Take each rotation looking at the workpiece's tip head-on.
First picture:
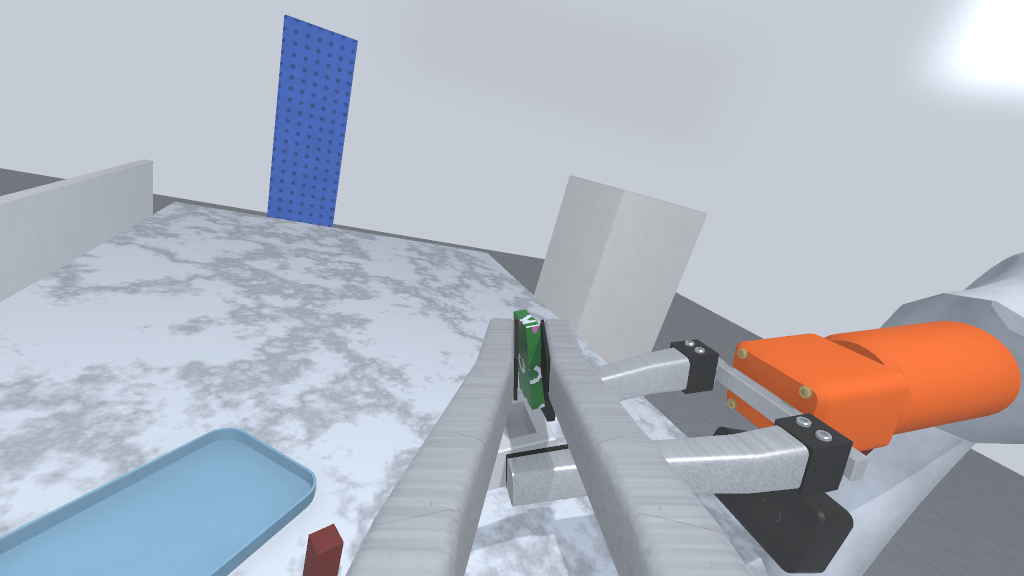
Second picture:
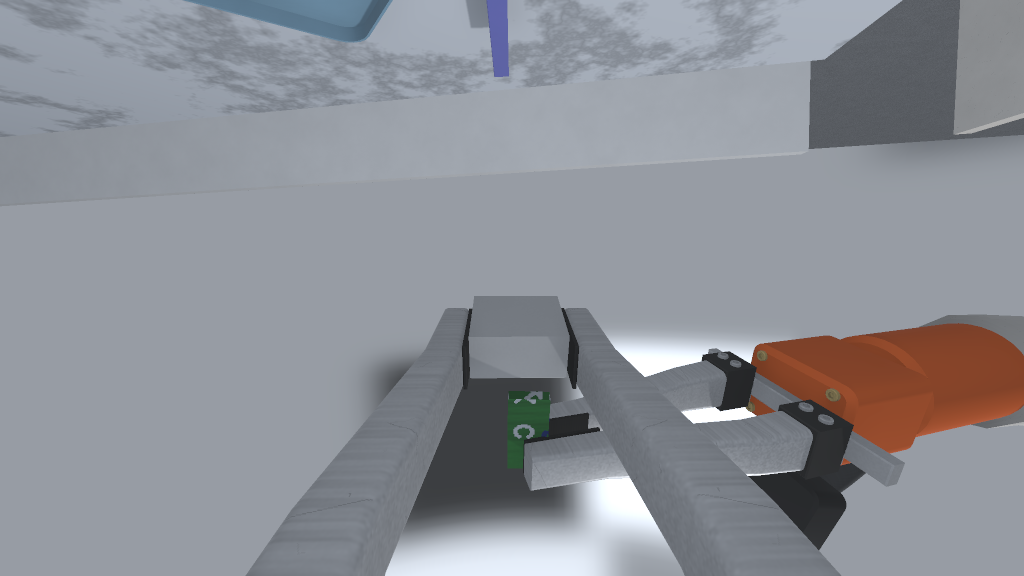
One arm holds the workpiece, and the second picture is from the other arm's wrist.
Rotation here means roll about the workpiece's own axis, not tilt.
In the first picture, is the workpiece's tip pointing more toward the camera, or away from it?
away
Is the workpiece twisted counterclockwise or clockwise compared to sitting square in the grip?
clockwise
